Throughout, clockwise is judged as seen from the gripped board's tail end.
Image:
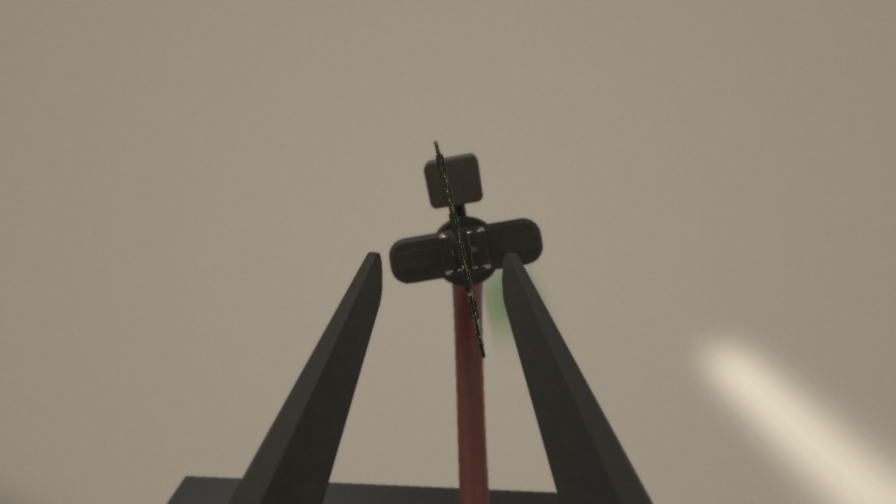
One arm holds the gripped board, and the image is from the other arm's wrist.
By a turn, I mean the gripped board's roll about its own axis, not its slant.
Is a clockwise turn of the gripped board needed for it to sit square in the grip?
No
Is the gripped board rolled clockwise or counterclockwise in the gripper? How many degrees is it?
Clockwise, 3 degrees
